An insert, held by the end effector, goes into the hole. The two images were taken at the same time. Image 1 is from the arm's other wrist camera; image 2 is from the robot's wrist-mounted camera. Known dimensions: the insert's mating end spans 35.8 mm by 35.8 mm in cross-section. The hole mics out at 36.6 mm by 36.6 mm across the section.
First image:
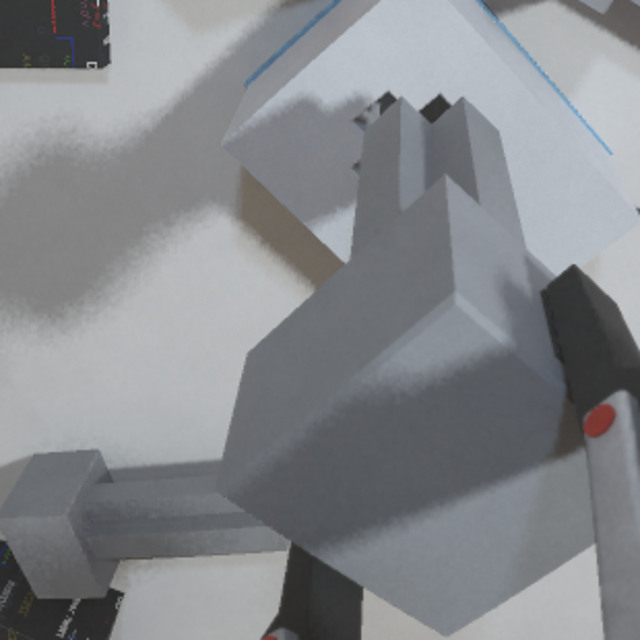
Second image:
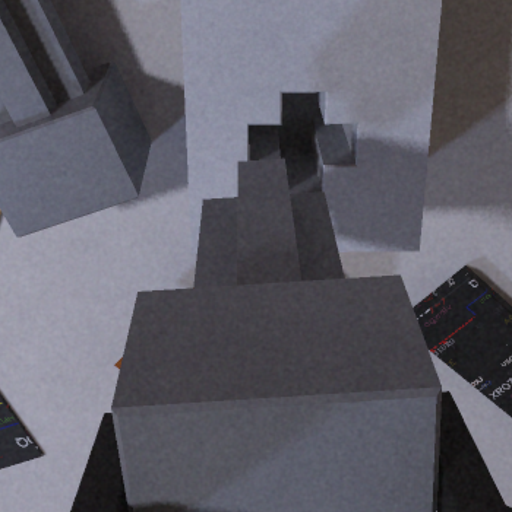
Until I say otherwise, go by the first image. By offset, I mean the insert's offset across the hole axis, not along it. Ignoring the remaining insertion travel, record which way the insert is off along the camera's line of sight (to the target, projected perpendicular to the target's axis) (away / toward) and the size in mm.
Toward, 14.5 mm

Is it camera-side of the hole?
Yes.

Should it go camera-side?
No.

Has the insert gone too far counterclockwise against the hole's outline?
Yes

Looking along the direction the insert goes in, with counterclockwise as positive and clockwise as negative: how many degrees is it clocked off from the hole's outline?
3°

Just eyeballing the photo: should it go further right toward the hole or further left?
It should go further left.

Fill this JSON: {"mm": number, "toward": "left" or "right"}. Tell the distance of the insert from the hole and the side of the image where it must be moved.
{"mm": 5.9, "toward": "left"}
